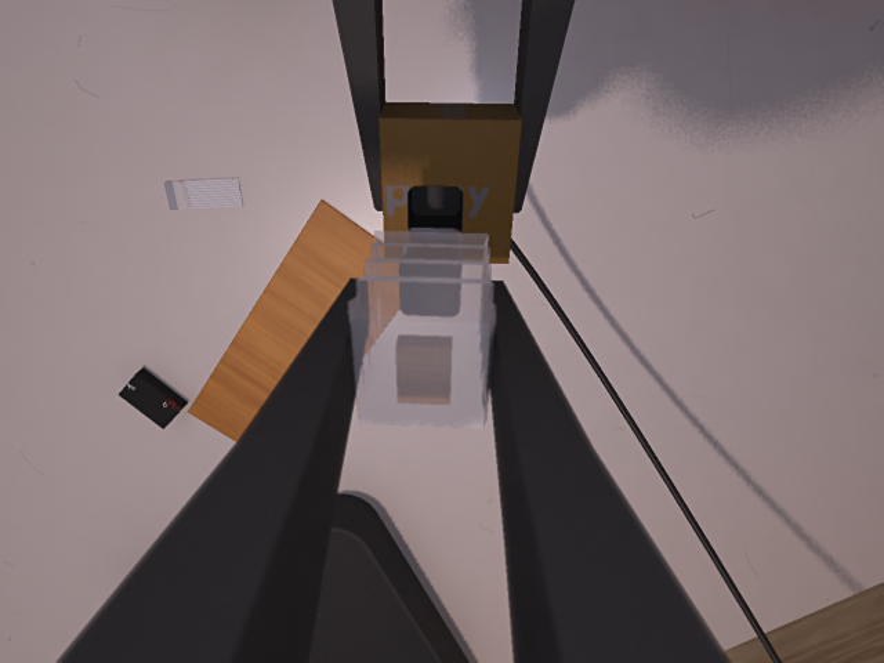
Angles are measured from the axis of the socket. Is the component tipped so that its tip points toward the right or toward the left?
Its tip points toward the right.

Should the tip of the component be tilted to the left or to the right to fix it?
The tip should be tilted to the left.

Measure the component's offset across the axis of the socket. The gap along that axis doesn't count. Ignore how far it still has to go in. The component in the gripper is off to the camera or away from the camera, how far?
Away from the camera, 4.5 mm.

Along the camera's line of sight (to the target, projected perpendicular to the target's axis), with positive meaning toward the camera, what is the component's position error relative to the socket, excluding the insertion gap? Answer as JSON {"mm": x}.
{"mm": -4.5}

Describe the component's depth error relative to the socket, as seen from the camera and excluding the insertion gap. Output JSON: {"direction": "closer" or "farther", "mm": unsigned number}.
{"direction": "farther", "mm": 4.5}
